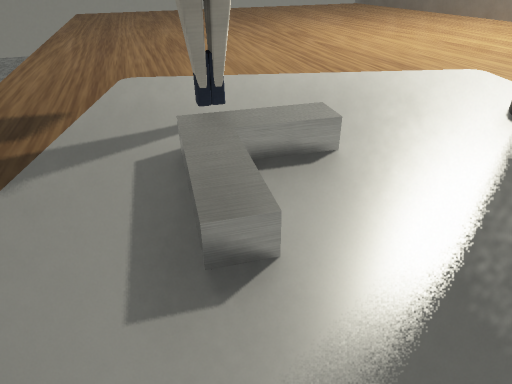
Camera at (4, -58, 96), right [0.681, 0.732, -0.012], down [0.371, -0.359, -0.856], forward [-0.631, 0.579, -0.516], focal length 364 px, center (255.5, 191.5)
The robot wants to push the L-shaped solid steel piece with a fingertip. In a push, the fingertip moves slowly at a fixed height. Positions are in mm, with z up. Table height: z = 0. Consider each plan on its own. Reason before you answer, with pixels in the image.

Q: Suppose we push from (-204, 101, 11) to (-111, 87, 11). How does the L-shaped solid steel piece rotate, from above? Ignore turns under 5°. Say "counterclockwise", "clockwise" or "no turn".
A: Center of mass: (244, 154)
Path: (223, 108) to (307, 151)
Looking along the push, its line passes 30 mm left of the center of mass.
Pushing on the left turns it clockwise.
Answer: clockwise

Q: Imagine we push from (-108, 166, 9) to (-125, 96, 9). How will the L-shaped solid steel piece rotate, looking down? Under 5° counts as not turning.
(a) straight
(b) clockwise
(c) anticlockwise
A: Center of mass: (244, 154)
Path: (386, 120) to (298, 143)
Looking along the push, its line passes 1 mm left of the center of mass.
That leaves almost no lever to turn it.
Answer: a
